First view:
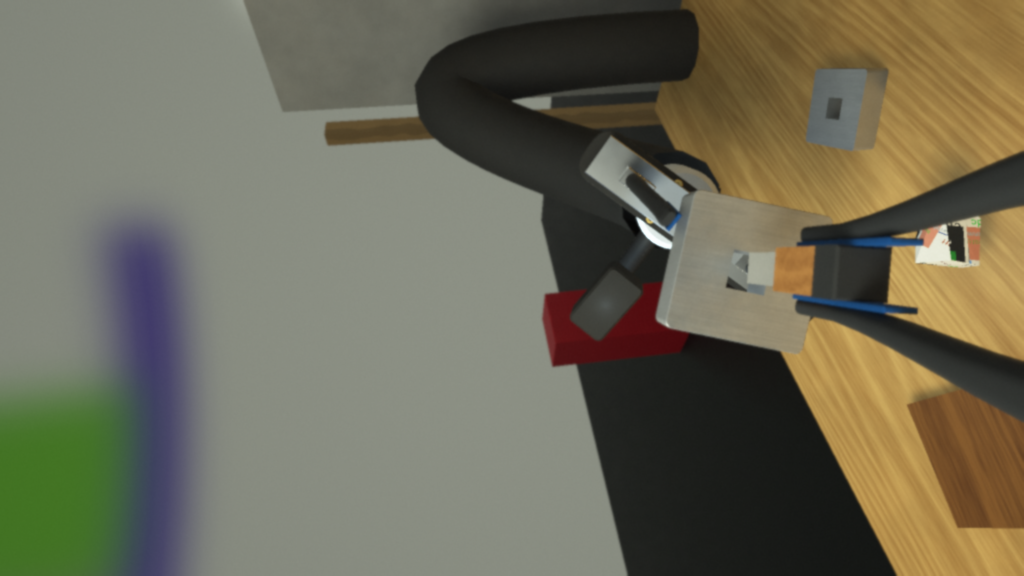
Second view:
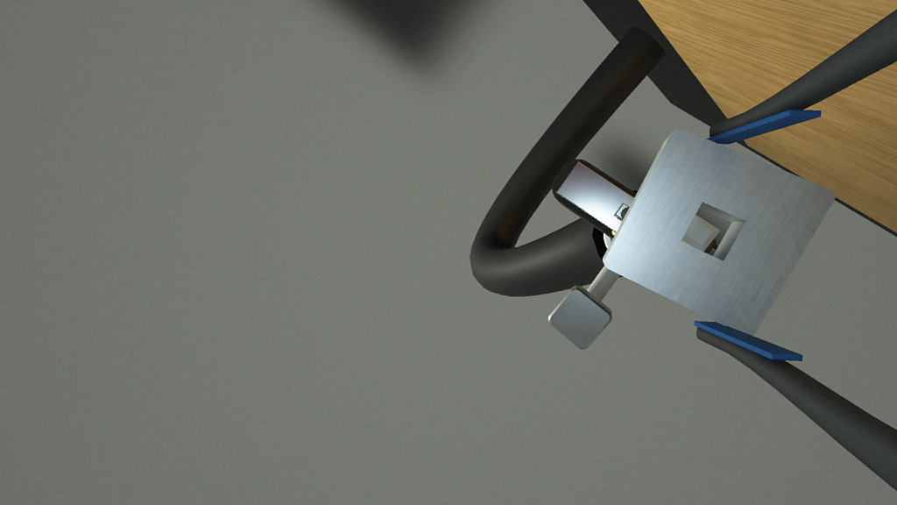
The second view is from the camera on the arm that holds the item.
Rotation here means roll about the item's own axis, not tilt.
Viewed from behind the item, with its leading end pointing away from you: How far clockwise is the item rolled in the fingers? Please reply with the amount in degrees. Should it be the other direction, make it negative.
24
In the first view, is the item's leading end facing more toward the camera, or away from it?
toward
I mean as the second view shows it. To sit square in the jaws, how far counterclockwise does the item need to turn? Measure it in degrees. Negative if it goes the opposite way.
24
